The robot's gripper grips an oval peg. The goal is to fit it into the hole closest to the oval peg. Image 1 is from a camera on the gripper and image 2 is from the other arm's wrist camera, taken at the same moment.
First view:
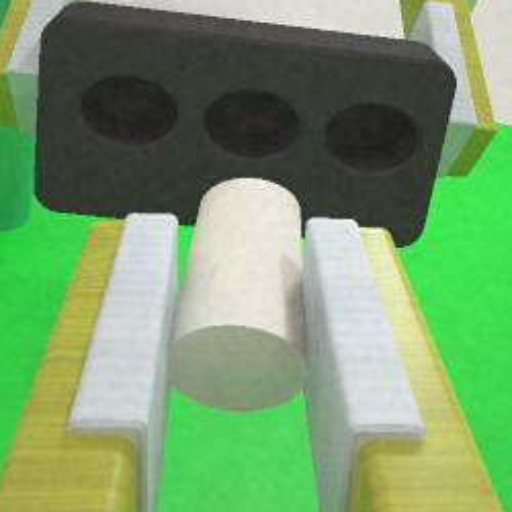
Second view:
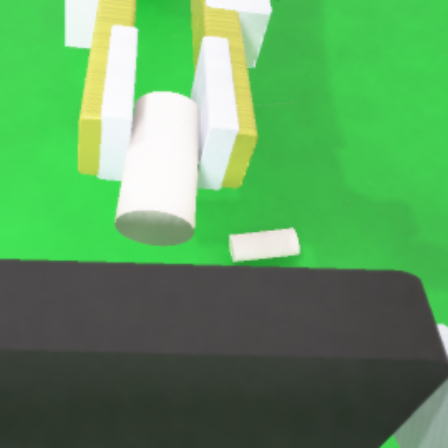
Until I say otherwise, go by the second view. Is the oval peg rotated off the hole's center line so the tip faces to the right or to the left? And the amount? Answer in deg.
4 degrees left
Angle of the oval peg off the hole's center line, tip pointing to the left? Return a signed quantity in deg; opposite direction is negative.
+4
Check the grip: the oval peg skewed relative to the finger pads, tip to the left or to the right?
Left
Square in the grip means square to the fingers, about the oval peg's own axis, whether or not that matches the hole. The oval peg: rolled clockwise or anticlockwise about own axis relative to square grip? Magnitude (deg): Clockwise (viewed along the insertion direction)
0 degrees
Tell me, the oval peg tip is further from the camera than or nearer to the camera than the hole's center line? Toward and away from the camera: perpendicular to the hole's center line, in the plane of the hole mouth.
Further
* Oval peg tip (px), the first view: [250, 210]
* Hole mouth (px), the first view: [251, 126]
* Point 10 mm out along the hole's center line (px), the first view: [253, 143]
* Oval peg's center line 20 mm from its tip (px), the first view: [244, 267]
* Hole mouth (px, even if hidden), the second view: [151, 318]
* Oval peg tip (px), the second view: [154, 228]
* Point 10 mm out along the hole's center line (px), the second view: [152, 277]
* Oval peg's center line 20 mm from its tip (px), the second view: [161, 170]
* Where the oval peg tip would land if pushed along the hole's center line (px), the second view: [152, 333]
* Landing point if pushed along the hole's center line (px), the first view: [247, 151]
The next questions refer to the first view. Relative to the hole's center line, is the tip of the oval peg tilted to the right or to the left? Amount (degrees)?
4 degrees right
